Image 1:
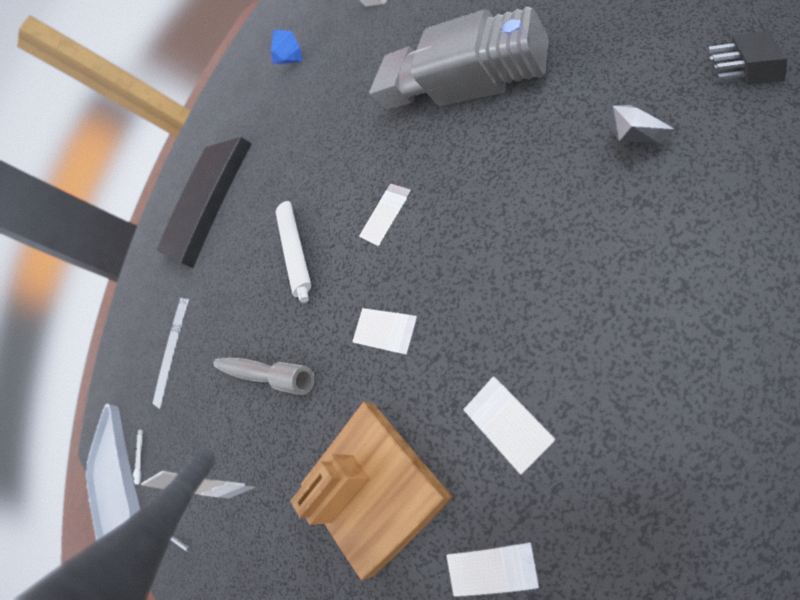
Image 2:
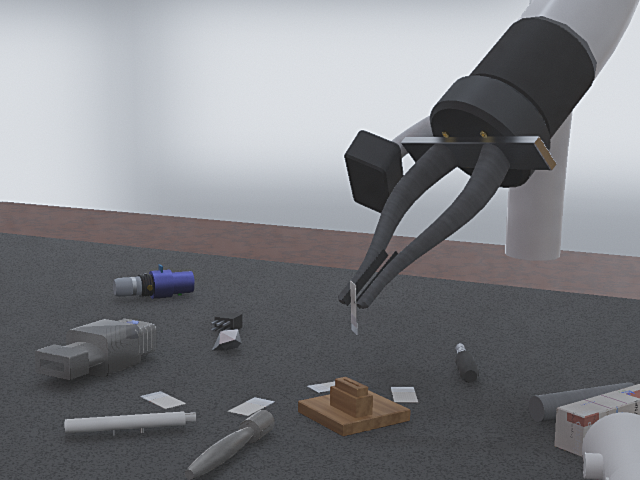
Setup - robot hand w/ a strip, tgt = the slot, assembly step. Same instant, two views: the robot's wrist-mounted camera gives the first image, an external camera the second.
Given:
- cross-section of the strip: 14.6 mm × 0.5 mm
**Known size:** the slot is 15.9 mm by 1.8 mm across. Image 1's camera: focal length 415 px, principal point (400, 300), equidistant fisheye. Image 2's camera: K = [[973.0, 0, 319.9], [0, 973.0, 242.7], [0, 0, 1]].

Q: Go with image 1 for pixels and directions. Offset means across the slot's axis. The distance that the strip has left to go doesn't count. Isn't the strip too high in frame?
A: No
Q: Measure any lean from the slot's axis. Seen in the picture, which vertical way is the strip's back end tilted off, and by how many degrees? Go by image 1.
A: Up, 3°
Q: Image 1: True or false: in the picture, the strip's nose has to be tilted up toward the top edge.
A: True
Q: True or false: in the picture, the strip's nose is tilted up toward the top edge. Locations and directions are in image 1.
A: False
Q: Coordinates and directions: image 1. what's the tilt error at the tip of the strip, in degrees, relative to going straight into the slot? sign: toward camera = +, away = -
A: -2°
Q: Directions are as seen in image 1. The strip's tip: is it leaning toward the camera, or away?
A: away
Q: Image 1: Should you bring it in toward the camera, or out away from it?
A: Out away from it
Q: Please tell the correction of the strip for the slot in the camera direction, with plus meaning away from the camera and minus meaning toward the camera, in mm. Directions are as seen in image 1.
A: +2.6 mm
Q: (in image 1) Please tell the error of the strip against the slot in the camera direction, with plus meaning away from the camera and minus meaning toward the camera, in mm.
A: -2.6 mm
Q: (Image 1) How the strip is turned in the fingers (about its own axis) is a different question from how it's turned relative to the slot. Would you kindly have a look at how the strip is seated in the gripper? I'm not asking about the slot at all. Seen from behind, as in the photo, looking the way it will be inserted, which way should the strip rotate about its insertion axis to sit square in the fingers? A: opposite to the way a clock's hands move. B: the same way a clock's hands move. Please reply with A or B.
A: A
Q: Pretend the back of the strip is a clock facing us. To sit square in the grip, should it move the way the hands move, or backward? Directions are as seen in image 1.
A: It should move backward, 24°.
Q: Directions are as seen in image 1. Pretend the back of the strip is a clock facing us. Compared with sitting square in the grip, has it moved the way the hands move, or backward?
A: It has moved the way the hands move, 24°.
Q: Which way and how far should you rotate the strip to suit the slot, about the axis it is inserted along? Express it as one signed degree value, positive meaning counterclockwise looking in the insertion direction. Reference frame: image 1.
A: +24°
